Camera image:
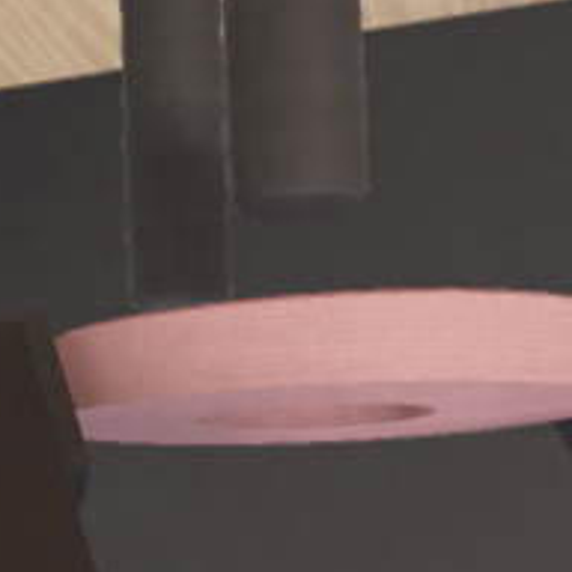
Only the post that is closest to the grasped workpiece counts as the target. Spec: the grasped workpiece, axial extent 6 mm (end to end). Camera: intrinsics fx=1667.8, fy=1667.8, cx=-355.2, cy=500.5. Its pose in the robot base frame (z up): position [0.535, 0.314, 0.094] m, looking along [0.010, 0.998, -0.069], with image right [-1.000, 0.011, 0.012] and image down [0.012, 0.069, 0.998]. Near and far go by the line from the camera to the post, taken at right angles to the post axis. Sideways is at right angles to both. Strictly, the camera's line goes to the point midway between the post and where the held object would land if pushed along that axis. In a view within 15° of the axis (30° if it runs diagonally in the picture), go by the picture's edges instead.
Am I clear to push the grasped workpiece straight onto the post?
Yes. It's lined up and straight, so push it straight on.

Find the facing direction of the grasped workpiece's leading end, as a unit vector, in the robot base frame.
[0.00, 0.00, -1.00]

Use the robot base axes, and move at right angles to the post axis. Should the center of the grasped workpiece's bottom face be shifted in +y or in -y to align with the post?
+y

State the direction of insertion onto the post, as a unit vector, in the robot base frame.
[0.00, 0.00, -1.00]

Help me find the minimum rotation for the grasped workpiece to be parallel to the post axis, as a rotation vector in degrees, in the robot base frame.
[0, 0, 0]

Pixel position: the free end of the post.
x=298, y=207

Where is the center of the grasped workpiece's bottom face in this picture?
x=310, y=339

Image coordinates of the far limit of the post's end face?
x=299, y=219

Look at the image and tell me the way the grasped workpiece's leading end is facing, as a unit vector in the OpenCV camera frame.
[-0.01, -1.00, 0.07]

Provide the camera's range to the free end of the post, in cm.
13.1 cm

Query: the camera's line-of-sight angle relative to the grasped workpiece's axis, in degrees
81.5 degrees

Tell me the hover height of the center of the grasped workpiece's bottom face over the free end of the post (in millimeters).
10 mm

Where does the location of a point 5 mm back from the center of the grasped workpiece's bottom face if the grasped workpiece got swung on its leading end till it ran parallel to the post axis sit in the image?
x=313, y=409

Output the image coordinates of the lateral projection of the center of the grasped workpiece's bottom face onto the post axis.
x=303, y=343

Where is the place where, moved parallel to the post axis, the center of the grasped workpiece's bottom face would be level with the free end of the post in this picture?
x=305, y=201
